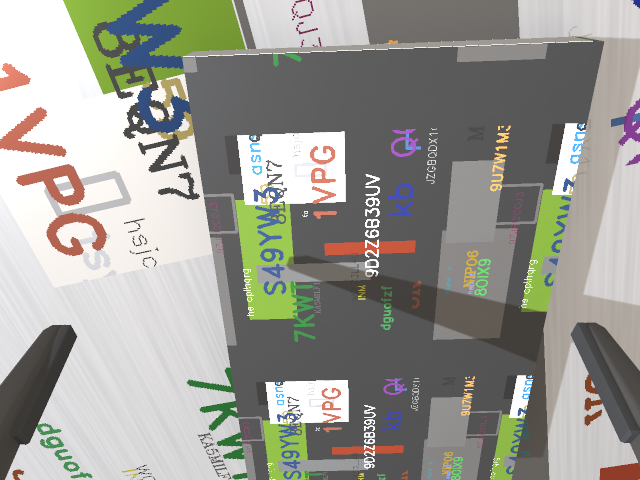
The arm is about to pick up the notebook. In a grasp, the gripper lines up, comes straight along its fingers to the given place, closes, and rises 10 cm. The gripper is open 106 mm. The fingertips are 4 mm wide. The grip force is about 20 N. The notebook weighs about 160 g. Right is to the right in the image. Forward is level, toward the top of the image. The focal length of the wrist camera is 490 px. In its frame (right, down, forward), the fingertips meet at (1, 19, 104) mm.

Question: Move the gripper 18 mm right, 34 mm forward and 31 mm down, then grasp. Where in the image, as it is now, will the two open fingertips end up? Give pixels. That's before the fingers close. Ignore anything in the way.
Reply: (174, 134) and (622, 131)

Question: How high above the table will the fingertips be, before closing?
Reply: 21 mm

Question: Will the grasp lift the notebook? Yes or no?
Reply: No
